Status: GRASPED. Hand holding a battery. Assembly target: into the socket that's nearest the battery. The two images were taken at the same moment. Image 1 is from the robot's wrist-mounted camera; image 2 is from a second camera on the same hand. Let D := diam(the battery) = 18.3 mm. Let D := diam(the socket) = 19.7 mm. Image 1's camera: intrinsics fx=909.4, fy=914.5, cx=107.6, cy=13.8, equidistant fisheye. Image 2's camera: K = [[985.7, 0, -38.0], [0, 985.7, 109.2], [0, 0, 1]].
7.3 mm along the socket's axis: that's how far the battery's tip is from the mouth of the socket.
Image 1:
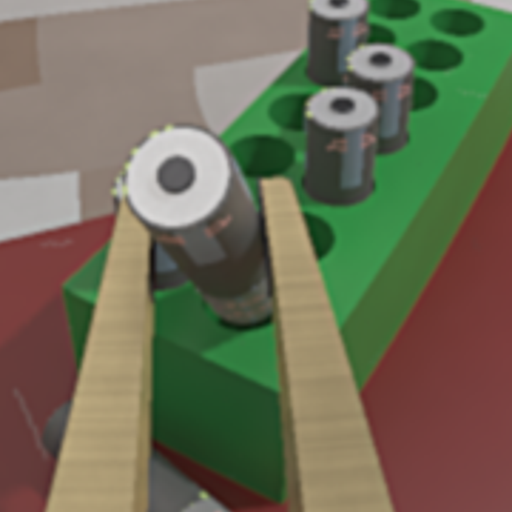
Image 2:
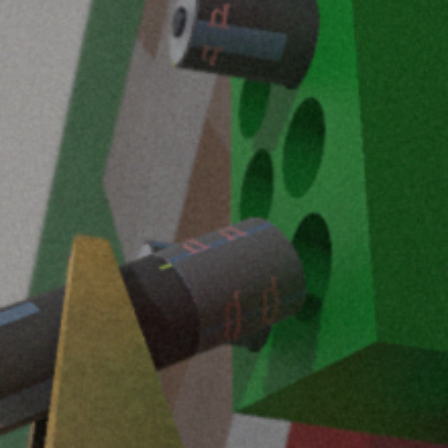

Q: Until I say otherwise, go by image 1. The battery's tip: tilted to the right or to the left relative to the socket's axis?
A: right
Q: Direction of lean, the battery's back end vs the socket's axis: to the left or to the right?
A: left
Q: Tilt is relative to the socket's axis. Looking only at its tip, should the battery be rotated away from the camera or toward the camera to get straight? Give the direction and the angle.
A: Toward the camera, 29°
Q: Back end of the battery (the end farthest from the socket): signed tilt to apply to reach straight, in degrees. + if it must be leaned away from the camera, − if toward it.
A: 29°
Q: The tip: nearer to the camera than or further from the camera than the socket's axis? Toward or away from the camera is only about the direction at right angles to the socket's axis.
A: nearer
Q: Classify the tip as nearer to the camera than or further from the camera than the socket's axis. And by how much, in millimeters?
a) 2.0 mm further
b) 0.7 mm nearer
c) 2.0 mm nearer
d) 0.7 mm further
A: c
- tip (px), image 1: [245, 283]
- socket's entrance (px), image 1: [245, 299]
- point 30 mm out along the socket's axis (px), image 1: [244, 200]
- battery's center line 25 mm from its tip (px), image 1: [224, 250]
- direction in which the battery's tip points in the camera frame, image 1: [0.30, 0.52, 0.80]
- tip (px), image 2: [270, 266]
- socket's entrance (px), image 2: [307, 266]
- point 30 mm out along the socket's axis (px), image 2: [144, 241]
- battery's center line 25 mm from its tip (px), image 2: [153, 311]
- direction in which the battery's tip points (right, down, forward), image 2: [0.90, -0.25, 0.36]
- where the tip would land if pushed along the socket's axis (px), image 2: [310, 273]
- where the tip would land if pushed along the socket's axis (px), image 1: [245, 305]
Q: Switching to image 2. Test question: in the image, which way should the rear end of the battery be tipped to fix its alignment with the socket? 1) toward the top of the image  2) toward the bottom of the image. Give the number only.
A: 1
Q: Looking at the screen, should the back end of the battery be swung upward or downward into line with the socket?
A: upward
